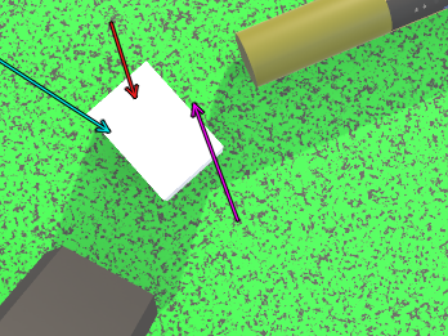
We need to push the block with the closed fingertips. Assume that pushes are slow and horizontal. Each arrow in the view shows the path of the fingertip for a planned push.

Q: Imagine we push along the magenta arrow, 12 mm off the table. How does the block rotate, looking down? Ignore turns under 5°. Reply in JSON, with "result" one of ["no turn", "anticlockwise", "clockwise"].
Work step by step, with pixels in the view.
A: The push goes from [237, 220] to [194, 104].
In the view, it goes mostly up.
The center of mass is at [157, 133].
The push's line passes right of the center of mass.
Pushing up, right of the center of mass, turns it counterclockwise.
Answer: {"result": "anticlockwise"}
